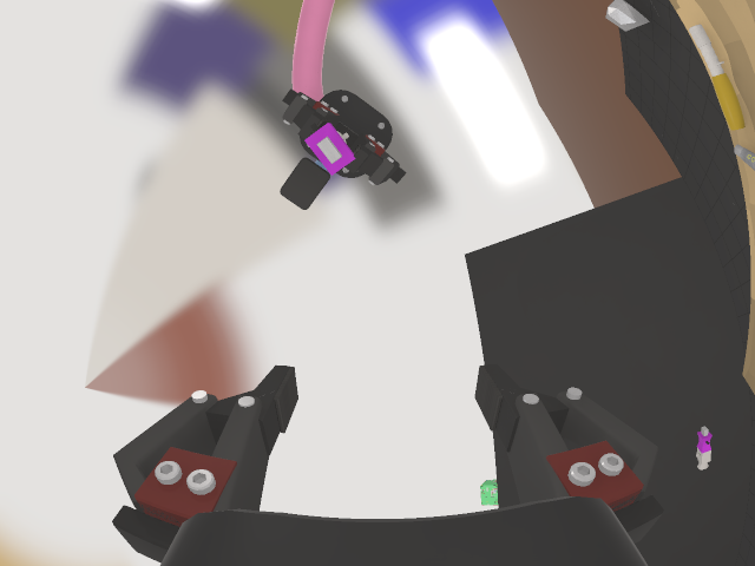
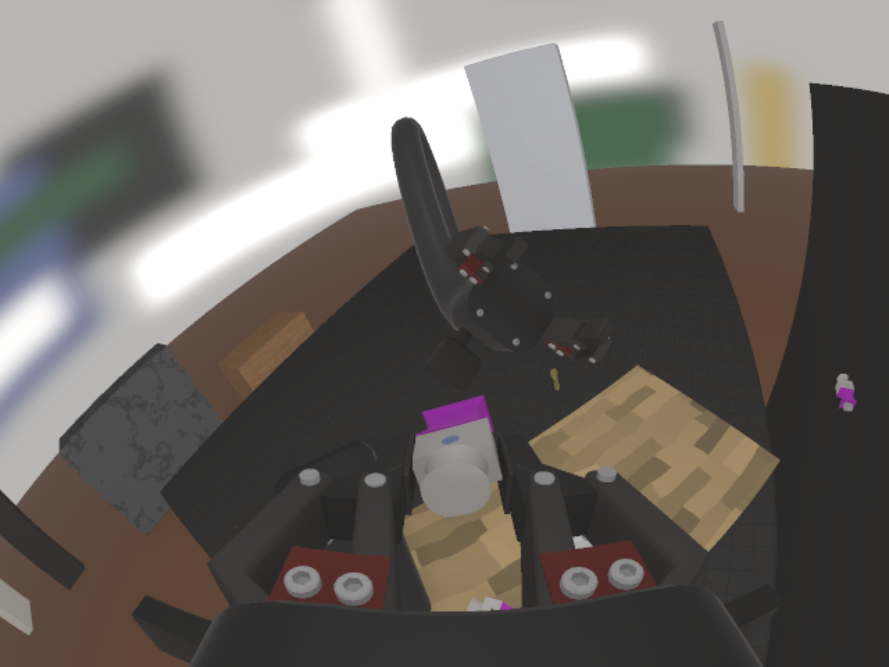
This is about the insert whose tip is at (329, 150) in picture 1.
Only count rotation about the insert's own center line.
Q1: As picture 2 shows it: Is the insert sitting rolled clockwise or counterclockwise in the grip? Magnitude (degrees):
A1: 17° counterclockwise

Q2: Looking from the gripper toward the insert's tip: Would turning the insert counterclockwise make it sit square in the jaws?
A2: No

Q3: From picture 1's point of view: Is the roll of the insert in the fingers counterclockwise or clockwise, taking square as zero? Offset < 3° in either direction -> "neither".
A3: Clockwise
